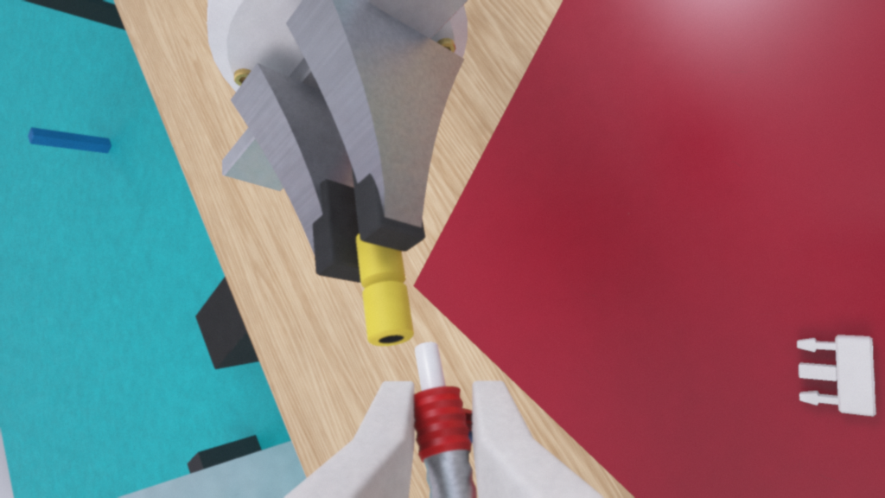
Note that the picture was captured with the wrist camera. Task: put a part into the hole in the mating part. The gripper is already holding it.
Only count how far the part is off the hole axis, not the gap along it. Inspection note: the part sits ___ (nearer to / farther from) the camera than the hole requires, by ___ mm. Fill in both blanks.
Nearer to, 3 mm
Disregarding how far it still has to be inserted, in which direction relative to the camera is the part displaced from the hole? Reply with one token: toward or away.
toward
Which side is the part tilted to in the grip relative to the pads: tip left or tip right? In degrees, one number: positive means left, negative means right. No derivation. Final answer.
10.7
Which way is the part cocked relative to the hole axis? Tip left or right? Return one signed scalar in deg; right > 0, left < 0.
-1.1
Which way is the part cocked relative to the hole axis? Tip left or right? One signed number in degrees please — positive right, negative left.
-1.1
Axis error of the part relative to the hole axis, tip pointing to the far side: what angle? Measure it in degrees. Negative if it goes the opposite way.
4.3
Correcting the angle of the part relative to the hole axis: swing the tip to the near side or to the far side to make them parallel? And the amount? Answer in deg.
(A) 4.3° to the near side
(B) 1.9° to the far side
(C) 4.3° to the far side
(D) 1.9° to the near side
A
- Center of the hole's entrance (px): (391, 339)
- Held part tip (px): (426, 346)
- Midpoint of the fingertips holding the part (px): (443, 412)
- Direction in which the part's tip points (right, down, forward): [-0.19, -0.84, 0.50]
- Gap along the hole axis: 3 mm
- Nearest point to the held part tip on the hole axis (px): (393, 356)
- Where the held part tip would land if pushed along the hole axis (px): (423, 329)
